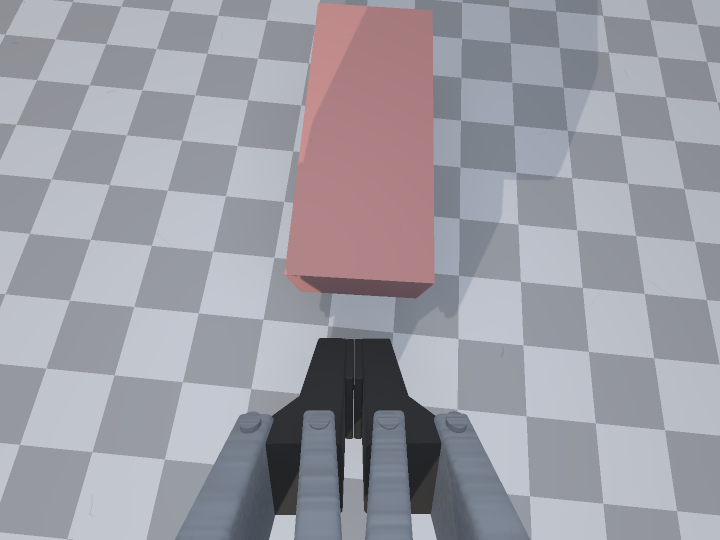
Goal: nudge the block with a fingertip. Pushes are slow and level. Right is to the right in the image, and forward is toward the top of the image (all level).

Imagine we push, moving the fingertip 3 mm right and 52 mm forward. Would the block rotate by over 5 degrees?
No.
